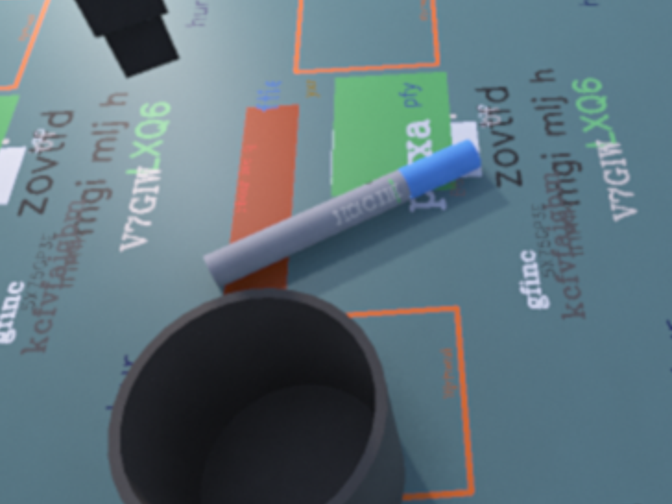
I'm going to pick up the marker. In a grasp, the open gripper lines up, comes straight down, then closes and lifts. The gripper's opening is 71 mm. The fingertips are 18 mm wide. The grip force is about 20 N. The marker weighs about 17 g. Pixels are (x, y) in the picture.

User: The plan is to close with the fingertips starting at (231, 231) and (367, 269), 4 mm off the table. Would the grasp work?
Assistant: Yes
